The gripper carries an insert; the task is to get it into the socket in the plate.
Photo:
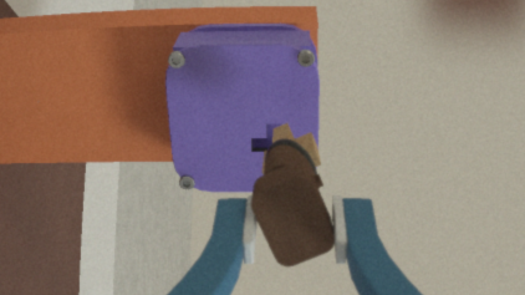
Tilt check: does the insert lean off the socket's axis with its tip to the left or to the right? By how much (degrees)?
0°

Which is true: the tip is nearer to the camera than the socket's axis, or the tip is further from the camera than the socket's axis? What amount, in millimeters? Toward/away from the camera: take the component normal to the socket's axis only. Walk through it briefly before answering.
Tip at (290, 148), socket at (274, 144)
Gap along the axis ≈ 28.6 mm
Pushed straight in, it lands at (291, 115)
Its miss has a component of 30.1 px nearer to the camera
Scale that way ≈ 2.23 px/mm
Offset = 30.1 / 2.23 = 13.5 mm
Answer: 13.5 mm nearer

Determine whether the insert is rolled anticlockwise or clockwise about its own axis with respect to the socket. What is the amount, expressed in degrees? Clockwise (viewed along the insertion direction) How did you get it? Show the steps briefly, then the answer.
Across its tip, its midline runs from (268, 157) to (313, 138)
Matched to the socket, that would run from (266, 148) to (315, 148)
So it's rolled about 23° anticlockwise
Answer: 23° anticlockwise

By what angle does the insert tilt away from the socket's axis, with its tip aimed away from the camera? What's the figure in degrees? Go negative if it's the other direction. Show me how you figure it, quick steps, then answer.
If it were straight, the insert would be seen about 27° from end-on
It's seen about 14° from end-on
Its tail end leans 27 - 14 = 13° nearer to the camera, so its tip points further from the camera
Answer: 13

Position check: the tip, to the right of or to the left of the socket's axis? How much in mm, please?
6.1 mm right

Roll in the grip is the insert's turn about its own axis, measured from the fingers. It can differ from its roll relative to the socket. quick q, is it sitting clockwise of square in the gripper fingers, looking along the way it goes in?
no

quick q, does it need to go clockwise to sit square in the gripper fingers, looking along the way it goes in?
yes
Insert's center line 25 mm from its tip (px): (291, 166)
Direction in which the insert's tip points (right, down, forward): [-0.01, -0.31, 0.95]
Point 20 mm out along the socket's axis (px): (273, 168)
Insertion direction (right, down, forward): [0.00, -0.52, 0.85]
